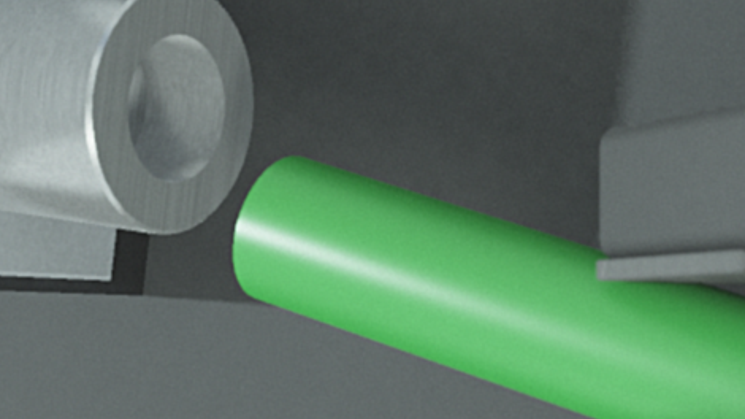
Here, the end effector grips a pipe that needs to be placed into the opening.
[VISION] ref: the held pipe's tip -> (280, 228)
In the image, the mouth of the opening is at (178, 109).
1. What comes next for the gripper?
Swing the pipe's tail end 9° up in the image and 2° toward the camera, pivoting on its tip. Move the pipe 11.2 mm up in the image and 3.9 mm away from the camera. Then guide it straight in.
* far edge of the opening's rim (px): (223, 117)
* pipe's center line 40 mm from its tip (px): (621, 341)
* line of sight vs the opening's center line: 51°
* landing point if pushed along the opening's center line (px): (144, 208)
